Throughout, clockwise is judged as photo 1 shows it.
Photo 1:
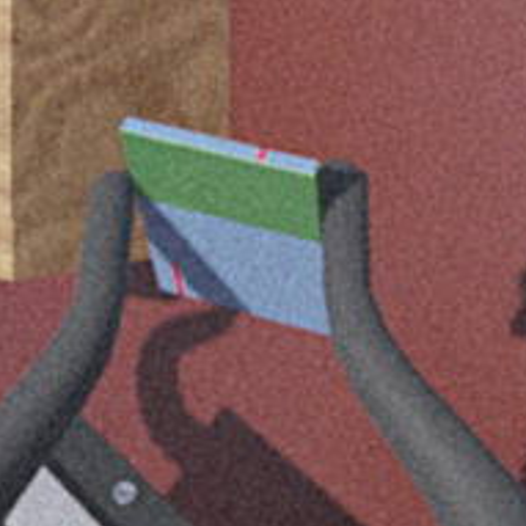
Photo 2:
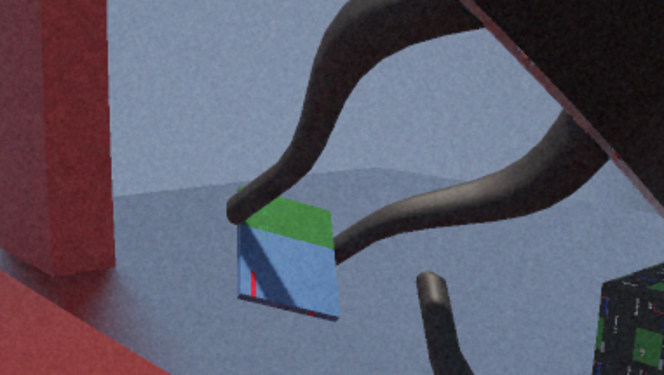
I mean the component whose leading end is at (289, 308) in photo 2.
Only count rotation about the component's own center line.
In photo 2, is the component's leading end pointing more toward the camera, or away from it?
toward

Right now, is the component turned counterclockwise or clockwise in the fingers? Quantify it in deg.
clockwise, 20°

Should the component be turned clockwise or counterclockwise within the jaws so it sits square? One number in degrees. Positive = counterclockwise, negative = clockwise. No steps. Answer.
+20
